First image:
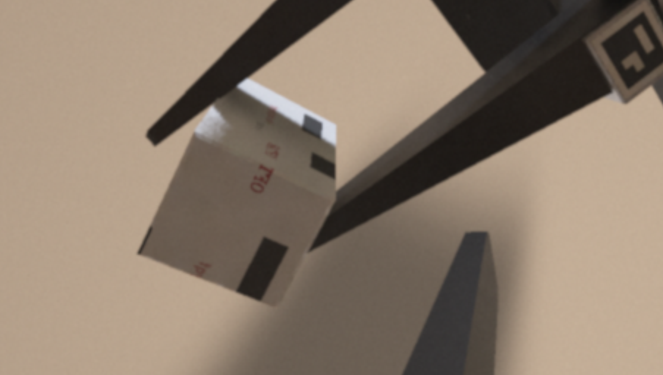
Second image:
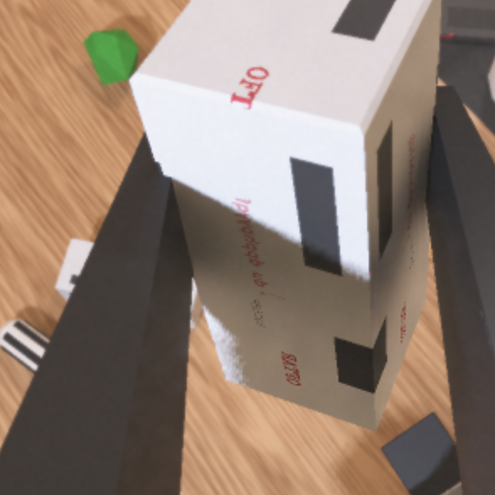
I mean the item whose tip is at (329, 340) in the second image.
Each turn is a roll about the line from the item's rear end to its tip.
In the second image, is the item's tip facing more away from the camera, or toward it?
Away
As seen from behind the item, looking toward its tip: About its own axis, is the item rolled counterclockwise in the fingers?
No
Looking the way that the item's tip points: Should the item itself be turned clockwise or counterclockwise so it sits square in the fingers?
Counterclockwise
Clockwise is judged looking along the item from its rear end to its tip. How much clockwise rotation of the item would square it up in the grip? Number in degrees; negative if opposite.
-24
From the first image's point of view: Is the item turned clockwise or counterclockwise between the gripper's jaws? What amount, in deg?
Counterclockwise, 24°
